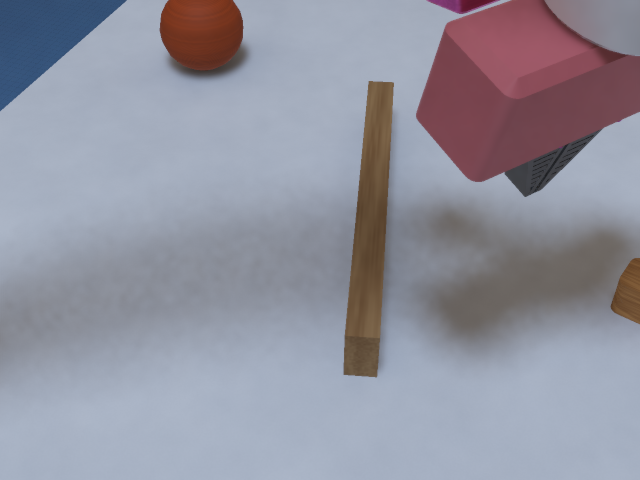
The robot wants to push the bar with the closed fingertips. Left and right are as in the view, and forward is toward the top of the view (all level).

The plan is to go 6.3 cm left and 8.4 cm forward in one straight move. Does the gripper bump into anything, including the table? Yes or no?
No
